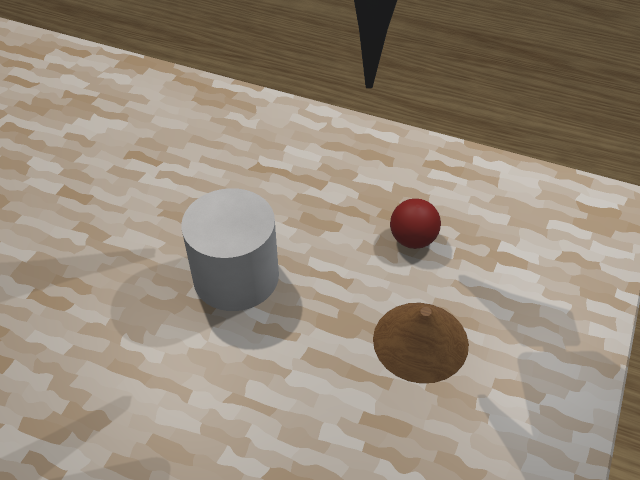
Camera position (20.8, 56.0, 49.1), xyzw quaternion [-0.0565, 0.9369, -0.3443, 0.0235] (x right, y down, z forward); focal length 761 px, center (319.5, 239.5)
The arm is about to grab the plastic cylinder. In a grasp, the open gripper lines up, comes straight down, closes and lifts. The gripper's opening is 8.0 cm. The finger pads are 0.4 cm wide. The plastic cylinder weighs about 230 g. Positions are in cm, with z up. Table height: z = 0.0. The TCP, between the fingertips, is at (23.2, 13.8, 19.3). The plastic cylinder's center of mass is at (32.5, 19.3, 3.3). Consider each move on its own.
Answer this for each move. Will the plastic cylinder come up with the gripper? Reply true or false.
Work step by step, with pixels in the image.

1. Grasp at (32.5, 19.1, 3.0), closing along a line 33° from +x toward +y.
Open fingertips: (184, 269) and (279, 234)
Their height above the table: 3.0 cm
Way in: clear.
The fingers overlap it by 3.7 cm from their tips.
Width at the pads: 6.8 cm
Once gripped, the pads press on it head-on.
Weight: about 230 g
Center of mass: (232, 250), 0.1 cm horizontally from the middle of where it's gripped
The pads can hold that.
Answer: true

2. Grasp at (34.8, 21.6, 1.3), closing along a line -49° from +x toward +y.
Open fingertips: (176, 253) and (225, 320)
Their height above the table: 1.3 cm
Way in: clear.
The fingers overlap it by 5.3 cm from their tips.
They meet a corner or a slope.
That's too steep for friction to hold.
Answer: false

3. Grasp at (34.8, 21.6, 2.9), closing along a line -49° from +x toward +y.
Open fingertips: (173, 241) and (222, 309)
Their height above the table: 2.9 cm
Way in: clear.
The fingers overlap it by 3.7 cm from their tips.
They meet a corner or a slope.
That's too steep for friction to hold.
Answer: false

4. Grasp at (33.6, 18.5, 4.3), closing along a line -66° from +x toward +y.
Open fingertips: (207, 198) and (230, 272)
Their height above the table: 4.3 cm
Way in: a finger hits the plastic cylinder at (229, 251).
Answer: false

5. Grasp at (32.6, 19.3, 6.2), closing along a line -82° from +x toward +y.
Open fingertips: (230, 188) and (222, 268)
Their height above the table: 6.2 cm
Way in: clear.
The fingers overlap it by 0.5 cm from their tips.
Width at the pads: 6.9 cm
Once gripped, the pads press on it head-on.
Weight: about 230 g
Center of mass: (232, 250), 0.2 cm horizontally from the middle of where it's gripped
The pads can hold that.
Answer: true

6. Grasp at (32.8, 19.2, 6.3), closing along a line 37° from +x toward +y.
Open fingertips: (174, 244) and (271, 203)
Their height above the table: 6.3 cm
Way in: clear.
The fingers overlap it by 0.3 cm from their tips.
Width at the pads: 6.9 cm
Once gripped, the pads press on it head-on.
Weight: about 230 g
Center of mass: (232, 250), 0.3 cm horizontally from the middle of where it's gripped
The pads can hold that.
Answer: true

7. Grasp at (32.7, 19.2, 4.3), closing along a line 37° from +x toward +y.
Open fingertips: (180, 261) and (273, 221)
Their height above the table: 4.3 cm
Way in: clear.
The fingers overlap it by 2.4 cm from their tips.
Width at the pads: 6.9 cm
Once gripped, the pads press on it head-on.
Weight: about 230 g
Center of mass: (232, 250), 0.3 cm horizontally from the middle of where it's gripped
The pads can hold that.
Answer: true

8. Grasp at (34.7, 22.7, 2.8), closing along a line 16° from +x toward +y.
Open fingertips: (142, 292) and (247, 279)
Their height above the table: 2.8 cm
Way in: a finger hits the plastic cylinder at (243, 245).
Answer: false
